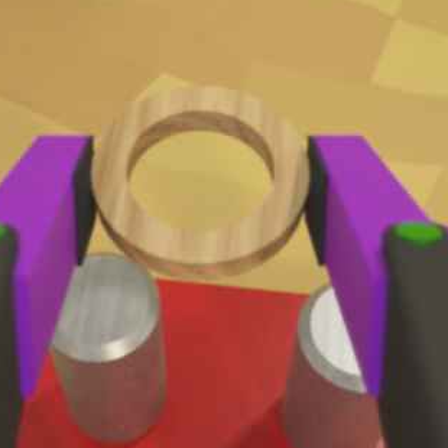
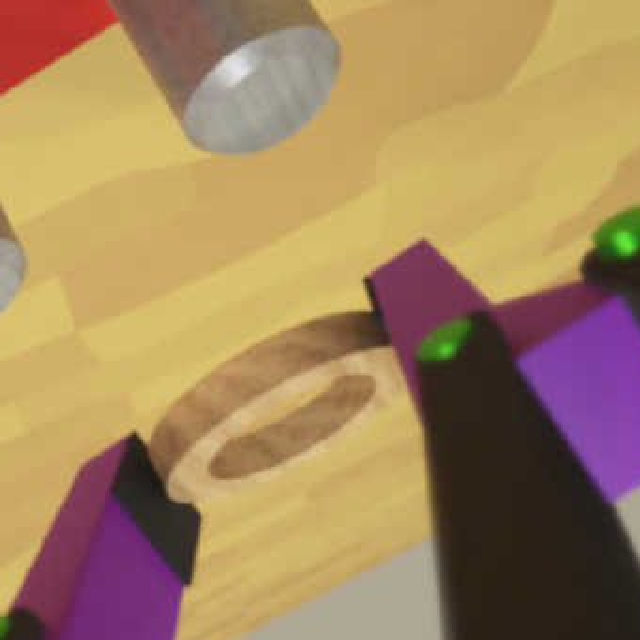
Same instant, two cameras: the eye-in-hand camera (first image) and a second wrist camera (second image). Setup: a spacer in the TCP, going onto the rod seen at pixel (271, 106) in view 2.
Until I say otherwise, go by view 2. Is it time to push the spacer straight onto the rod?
No. Move the spacer 17 mm right and 6 mm to the near side. Then slide it straight on.

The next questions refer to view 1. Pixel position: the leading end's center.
(200, 187)

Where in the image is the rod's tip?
(98, 298)

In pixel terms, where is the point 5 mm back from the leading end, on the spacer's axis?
(200, 168)

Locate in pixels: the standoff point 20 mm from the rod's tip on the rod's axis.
(87, 239)

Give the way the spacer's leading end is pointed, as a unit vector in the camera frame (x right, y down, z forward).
[0.00, 0.63, 0.78]

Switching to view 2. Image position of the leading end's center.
(272, 391)

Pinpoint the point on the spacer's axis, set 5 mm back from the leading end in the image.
(292, 427)

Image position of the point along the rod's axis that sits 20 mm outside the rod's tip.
(353, 235)

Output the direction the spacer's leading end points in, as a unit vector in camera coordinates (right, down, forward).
[-0.47, -0.81, 0.36]

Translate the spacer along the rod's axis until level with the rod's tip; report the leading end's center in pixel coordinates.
(165, 201)

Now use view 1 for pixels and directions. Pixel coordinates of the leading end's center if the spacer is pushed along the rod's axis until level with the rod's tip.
(200, 279)

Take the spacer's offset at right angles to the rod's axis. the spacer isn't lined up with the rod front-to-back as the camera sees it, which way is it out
back, away from the camera

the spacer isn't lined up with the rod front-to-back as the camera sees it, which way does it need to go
forward, toward the camera
